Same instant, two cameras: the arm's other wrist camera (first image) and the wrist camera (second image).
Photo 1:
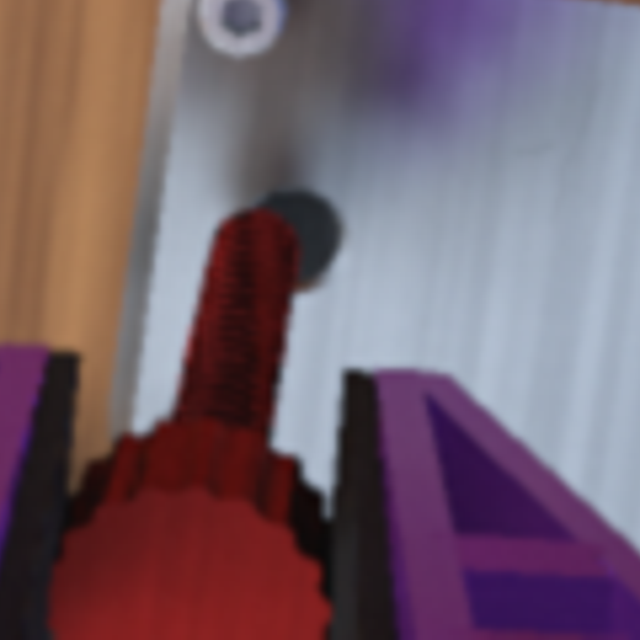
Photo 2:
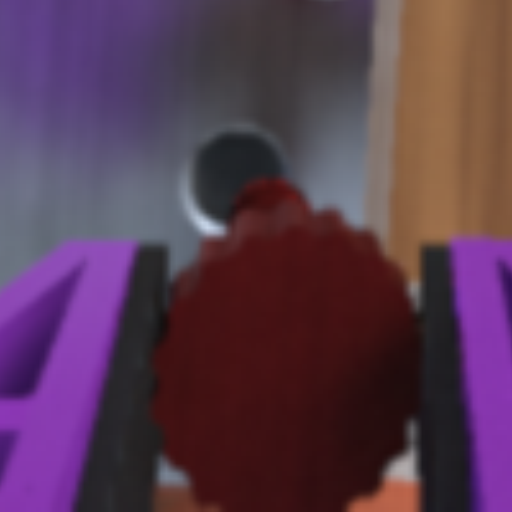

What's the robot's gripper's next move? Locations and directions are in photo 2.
Tilt the held bolt's tail end 6 degrees to the far side, pivoting on its leading end. Move the held bolt 2.2 mm left and 1.5 mm to the near side. Then guide it straight in.
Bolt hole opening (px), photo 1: [292, 240]
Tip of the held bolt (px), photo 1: [255, 246]
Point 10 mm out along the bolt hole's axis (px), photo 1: [282, 332]
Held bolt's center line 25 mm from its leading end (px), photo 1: [195, 566]
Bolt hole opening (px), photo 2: [236, 181]
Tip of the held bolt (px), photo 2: [269, 224]
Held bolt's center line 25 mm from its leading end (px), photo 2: [288, 357]
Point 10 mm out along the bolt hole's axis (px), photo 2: [234, 240]
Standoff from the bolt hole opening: 3.6 mm
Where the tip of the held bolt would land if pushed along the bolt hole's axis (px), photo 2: [269, 203]
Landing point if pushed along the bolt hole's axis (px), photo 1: [260, 216]
